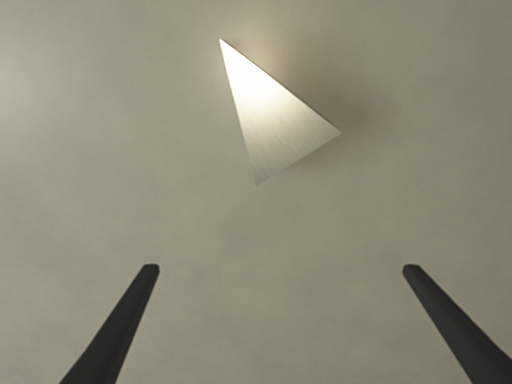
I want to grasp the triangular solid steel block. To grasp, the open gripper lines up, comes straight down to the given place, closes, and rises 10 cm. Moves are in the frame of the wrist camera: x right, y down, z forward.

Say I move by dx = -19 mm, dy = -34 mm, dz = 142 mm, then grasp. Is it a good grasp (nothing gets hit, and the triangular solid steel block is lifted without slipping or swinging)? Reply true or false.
false

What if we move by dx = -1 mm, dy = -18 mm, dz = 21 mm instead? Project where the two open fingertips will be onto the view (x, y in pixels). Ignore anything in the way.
(172, 210) and (375, 211)

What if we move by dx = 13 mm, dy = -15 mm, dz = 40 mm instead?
(214, 215) and (389, 216)
